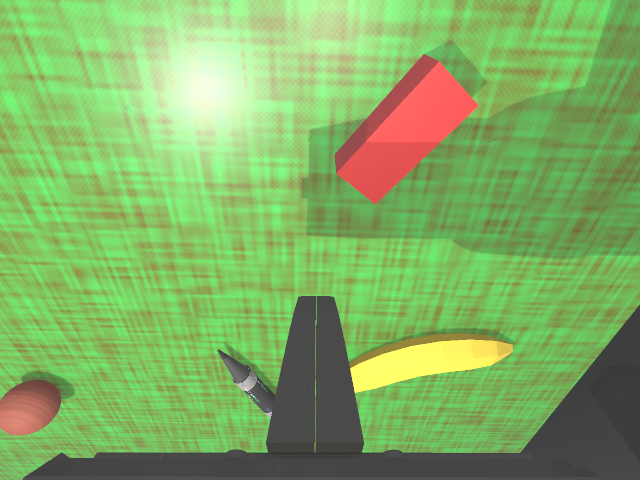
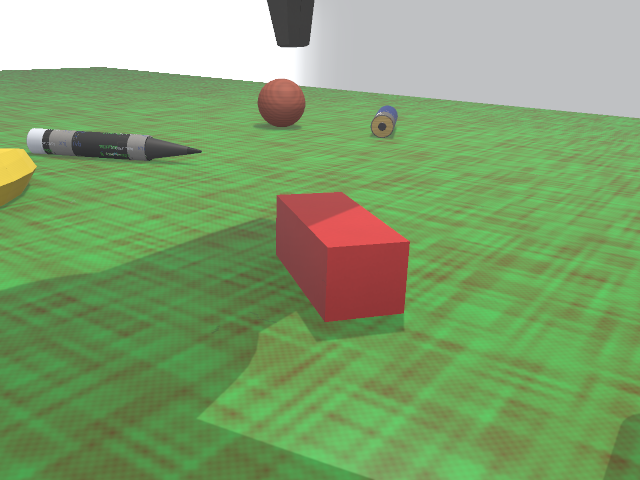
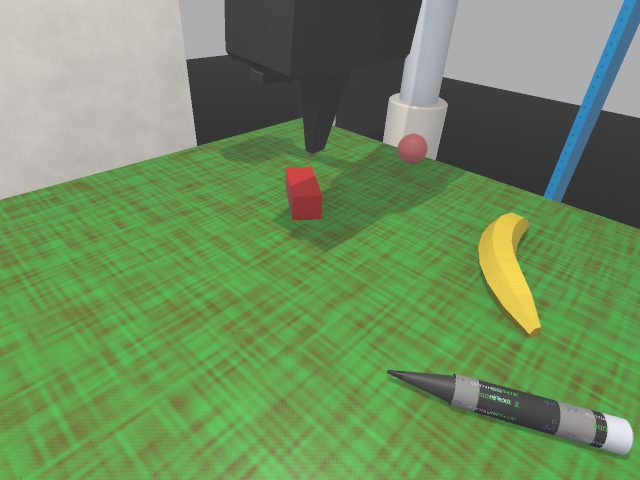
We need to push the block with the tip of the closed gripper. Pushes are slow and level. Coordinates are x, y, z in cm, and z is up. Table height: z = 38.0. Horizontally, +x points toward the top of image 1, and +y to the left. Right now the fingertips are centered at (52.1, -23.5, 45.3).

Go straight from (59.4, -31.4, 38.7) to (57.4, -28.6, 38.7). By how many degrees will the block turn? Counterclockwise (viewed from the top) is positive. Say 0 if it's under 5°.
0
